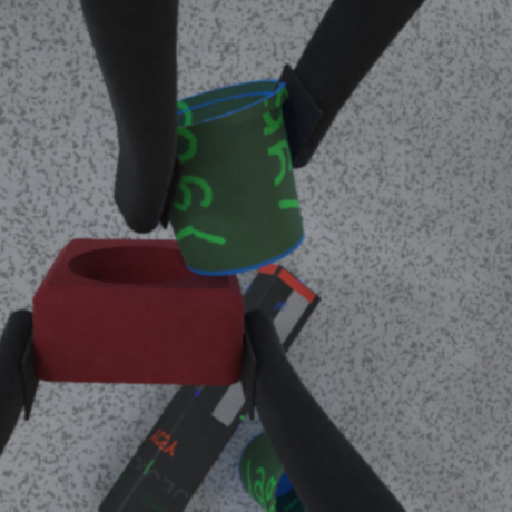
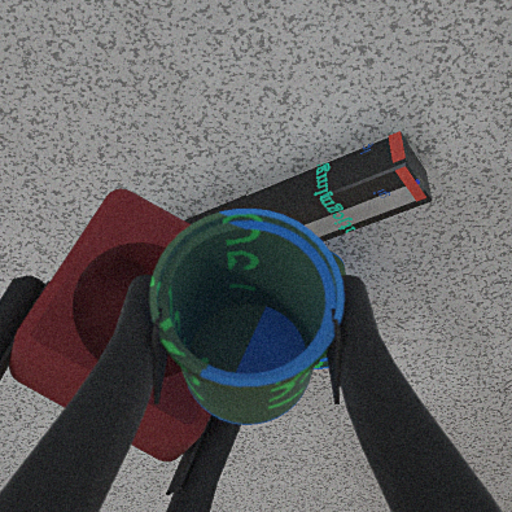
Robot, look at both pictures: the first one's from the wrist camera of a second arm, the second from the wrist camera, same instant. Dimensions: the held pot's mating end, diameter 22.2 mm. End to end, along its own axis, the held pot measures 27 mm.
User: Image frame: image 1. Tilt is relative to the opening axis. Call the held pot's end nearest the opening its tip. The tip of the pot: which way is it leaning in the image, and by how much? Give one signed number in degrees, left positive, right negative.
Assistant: -17°
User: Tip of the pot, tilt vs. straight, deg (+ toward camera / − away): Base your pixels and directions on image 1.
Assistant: -6°
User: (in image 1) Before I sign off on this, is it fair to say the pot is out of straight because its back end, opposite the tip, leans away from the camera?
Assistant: No
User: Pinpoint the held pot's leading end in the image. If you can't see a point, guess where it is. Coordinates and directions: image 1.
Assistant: (244, 247)
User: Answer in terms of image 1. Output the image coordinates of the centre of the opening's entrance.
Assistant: (136, 263)
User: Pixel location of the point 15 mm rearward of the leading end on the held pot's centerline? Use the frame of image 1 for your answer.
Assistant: (222, 170)
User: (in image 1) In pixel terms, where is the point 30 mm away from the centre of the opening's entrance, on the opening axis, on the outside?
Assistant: (136, 99)
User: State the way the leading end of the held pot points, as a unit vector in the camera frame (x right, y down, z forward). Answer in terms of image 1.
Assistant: [0.29, 0.91, 0.28]
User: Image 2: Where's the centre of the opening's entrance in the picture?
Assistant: (145, 308)
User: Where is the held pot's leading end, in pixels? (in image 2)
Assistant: (247, 360)
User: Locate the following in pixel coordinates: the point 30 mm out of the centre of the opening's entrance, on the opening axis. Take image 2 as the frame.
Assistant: (187, 231)
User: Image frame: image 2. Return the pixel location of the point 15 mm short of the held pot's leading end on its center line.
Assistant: (247, 325)
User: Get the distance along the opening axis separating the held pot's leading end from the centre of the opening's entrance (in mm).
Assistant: 4
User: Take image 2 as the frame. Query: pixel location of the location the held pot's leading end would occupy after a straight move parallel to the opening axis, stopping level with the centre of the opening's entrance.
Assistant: (241, 366)
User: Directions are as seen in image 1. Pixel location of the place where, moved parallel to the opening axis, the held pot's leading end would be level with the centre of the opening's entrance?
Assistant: (243, 266)
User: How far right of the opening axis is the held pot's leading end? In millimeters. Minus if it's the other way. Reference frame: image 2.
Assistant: +18
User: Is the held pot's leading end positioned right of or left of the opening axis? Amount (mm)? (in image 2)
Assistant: 18 mm right
